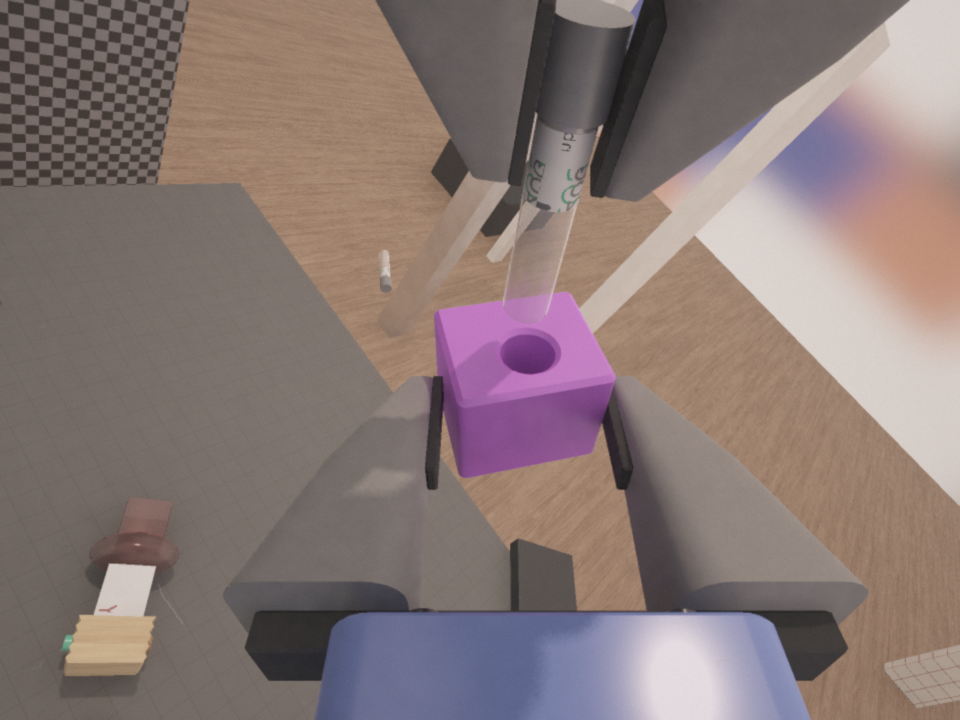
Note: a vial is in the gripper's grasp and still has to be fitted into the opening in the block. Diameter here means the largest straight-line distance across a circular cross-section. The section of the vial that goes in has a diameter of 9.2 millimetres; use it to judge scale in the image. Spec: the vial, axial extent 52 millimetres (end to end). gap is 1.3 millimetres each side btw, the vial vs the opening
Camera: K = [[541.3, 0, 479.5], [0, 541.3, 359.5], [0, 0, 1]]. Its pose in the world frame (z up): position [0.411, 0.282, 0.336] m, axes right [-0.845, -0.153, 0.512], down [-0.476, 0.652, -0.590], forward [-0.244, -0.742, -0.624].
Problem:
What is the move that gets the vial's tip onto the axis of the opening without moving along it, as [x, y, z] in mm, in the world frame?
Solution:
[-1.6, 1.9, 0.7]
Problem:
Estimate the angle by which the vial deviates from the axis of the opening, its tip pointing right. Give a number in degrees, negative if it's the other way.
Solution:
-5
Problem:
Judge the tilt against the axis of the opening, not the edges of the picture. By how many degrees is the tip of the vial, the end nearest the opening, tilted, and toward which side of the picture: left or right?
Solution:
5° to the left
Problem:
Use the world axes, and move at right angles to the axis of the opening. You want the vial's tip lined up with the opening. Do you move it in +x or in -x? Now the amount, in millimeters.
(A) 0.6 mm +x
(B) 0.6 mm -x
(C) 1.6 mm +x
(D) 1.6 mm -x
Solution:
D
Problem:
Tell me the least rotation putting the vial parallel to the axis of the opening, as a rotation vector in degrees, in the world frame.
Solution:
[1, 5, -1]
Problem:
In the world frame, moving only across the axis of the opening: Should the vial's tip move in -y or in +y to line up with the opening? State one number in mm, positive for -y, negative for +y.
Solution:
-1.9
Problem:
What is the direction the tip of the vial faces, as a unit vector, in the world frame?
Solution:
[-0.41, -0.11, -0.91]
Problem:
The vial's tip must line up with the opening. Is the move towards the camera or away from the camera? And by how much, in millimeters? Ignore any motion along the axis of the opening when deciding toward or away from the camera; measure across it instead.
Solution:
towards, 1.9 mm
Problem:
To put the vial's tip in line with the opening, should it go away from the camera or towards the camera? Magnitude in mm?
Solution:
towards, 1.9 mm
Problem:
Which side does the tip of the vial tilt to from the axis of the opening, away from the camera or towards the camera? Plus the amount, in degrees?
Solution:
away, 1°
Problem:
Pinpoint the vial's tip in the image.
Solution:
[524, 308]
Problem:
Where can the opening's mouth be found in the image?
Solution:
[528, 350]
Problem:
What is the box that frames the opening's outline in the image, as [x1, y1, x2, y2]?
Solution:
[500, 330, 556, 370]
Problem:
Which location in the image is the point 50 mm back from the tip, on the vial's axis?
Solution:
[588, 32]
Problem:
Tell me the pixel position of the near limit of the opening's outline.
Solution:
[526, 370]
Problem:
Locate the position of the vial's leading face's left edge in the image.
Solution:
[504, 305]
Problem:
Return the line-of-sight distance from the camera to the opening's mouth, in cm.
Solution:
11.4 cm
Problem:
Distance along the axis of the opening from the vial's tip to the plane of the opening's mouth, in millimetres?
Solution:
9.6 mm
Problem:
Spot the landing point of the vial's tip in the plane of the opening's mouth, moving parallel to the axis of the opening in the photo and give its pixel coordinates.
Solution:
[521, 342]
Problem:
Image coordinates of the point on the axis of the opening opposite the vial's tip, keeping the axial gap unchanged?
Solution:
[532, 316]
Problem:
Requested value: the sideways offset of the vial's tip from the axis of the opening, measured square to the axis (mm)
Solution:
2.5 mm
